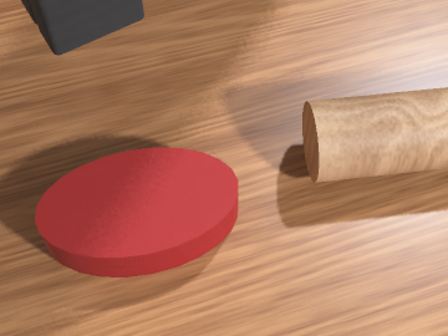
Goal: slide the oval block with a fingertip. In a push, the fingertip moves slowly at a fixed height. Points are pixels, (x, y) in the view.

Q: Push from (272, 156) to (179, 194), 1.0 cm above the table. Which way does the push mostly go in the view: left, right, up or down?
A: left

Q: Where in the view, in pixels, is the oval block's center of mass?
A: (141, 211)

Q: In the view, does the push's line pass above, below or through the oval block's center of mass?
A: Through it

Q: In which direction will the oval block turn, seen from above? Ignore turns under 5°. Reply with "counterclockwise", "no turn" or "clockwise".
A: no turn
